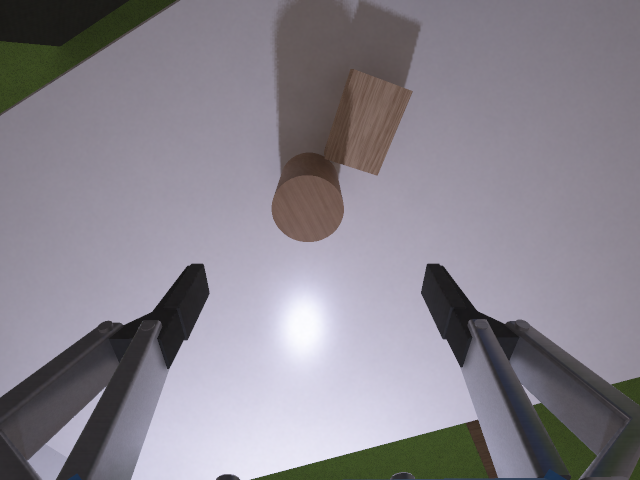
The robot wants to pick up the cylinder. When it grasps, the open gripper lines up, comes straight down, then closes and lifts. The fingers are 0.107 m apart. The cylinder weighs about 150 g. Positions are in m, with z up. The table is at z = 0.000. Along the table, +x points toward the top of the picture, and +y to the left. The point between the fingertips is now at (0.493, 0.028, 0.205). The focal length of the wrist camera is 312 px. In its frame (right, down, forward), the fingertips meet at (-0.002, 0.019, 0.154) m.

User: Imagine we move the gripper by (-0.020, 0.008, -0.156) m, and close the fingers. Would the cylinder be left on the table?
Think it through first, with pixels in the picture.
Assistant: Open fingertips: (252, 200) and (363, 200)
Their height above the table: 0.048 m
Way in: clear.
The fingers overlap it by 0.032 m from their tips.
Width at the pads: 0.062 m
Once gripped, the pads press on it head-on.
Weight: about 150 g
Center of mass: (308, 194), 0.003 m horizontally from the middle of where it's gripped
The pads can hold that.
Answer: No.
